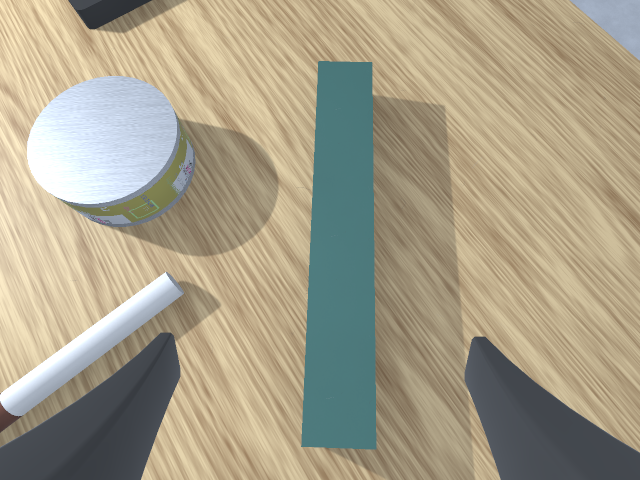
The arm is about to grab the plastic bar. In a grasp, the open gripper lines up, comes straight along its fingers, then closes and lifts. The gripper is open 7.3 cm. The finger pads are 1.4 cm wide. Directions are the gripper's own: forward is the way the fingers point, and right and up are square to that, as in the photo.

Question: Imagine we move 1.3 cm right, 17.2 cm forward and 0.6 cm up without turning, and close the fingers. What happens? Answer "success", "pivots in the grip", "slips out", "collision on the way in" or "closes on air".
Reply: success

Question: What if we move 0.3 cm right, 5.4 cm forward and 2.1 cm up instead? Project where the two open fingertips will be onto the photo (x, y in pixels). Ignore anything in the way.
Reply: (226, 199) and (436, 201)

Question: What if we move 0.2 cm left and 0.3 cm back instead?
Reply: (167, 360) and (465, 364)

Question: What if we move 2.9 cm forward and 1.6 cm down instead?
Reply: (213, 330) and (431, 333)

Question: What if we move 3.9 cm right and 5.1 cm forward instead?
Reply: (330, 257) and (530, 259)

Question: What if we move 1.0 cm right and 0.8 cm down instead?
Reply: (220, 378) and (501, 381)
